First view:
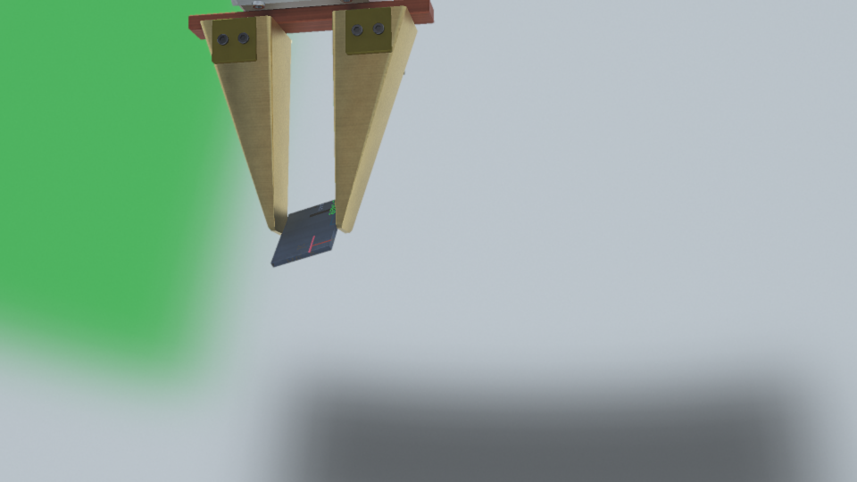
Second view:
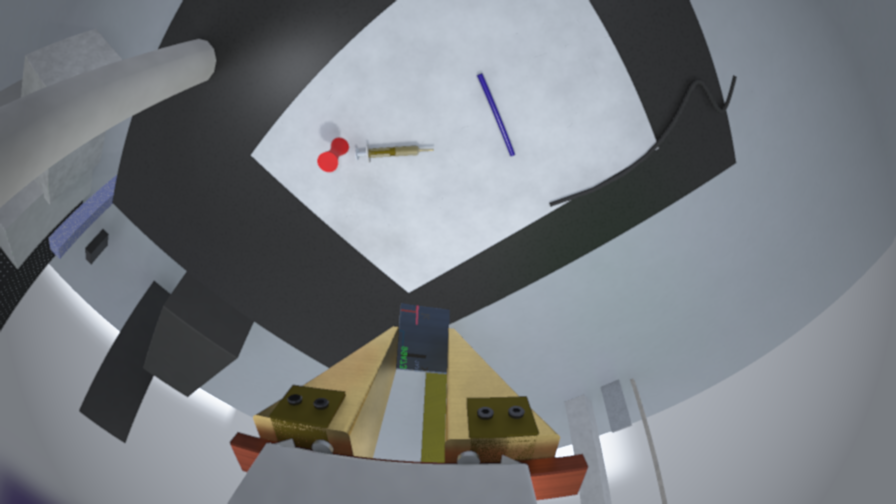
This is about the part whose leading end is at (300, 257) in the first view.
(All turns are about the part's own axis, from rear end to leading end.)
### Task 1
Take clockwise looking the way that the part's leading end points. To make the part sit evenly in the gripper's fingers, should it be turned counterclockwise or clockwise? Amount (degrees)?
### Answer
17° counterclockwise
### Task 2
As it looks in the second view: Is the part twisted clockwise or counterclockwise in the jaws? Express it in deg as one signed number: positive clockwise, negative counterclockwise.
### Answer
17
